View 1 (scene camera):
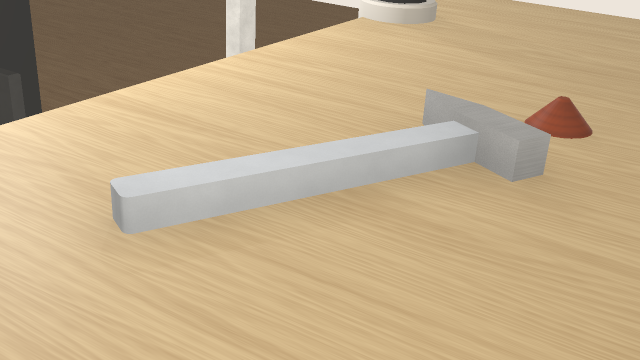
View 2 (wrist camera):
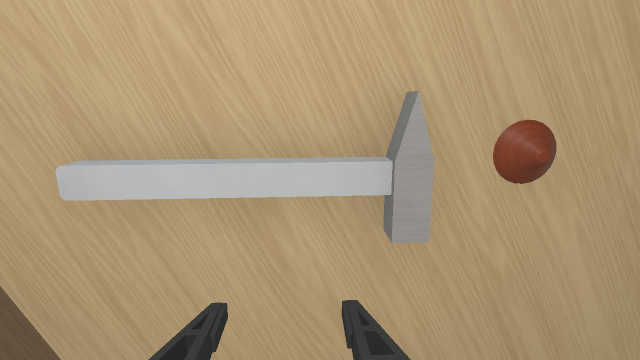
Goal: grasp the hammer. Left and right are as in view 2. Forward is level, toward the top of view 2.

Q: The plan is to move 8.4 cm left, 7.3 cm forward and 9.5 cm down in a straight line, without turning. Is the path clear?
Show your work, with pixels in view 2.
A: Path of the gripper's tip: [285, 308] to [157, 121]
Height above the table: 11.1 cm to 1.6 cm
Nothing is in the way.
Answer: Yes
